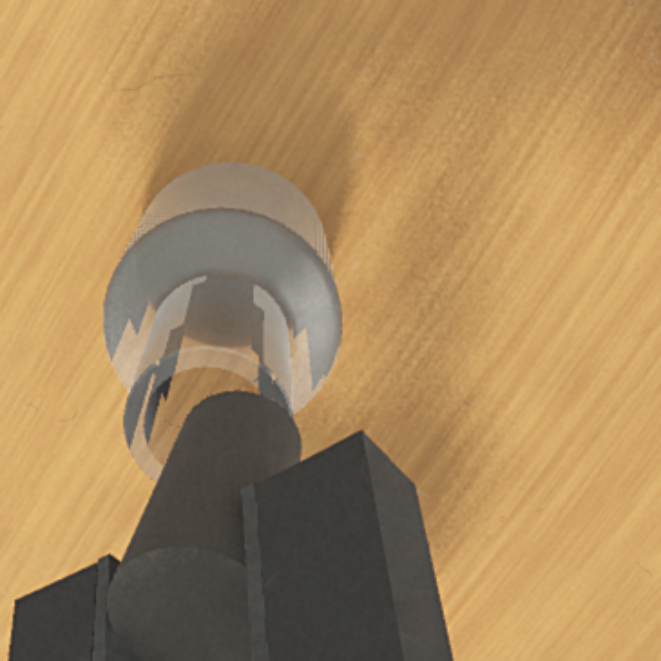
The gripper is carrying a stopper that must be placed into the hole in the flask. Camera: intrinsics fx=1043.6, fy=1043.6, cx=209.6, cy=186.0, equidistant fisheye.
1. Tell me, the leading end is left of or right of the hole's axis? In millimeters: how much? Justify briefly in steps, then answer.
Leading end at (240, 444), hole at (208, 427)
Gap along the axis ≈ 8.1 mm
Pushed straight in, it lands at (242, 421)
Its miss has a component of 33.5 px right
Scale that way ≈ 6.79 px/mm
Offset = 33.5 / 6.79 = 4.9 mm
Answer: right, 4.9 mm
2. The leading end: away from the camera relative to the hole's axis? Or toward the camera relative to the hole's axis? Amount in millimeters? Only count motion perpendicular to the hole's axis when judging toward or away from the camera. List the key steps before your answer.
Leading end at (240, 444), hole at (208, 427)
Gap along the axis ≈ 8.1 mm
Pushed straight in, it lands at (242, 421)
Its miss has a component of 9.3 px toward the camera
Scale that way ≈ 6.16 px/mm
Offset = 9.3 / 6.16 = 1.5 mm
Answer: toward, 1.5 mm
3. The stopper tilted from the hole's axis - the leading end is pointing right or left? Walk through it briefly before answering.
Leading end at (240, 444)
30 mm back along its center line: (204, 575)
If it were straight, that would be at (233, 553)
The difference has a component of 27.0 px left
At about 8.76 px/mm, that's 27.0 / 8.76 = 3.1 mm
Its rear end leans asin(3.1 / 30) = 6° that way, so its leading end points right
Answer: right
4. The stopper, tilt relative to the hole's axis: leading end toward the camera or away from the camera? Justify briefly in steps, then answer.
If it were straight, the stopper would be seen about 25° from end-on
It's seen about 32° from end-on
Its rear end leans 32 - 25 = 7° away from the camera, so its leading end points toward the camera
Answer: toward
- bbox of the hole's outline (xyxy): [143, 367, 272, 484]
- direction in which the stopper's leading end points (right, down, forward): [0.16, -0.29, 0.94]
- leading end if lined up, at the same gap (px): (204, 450)
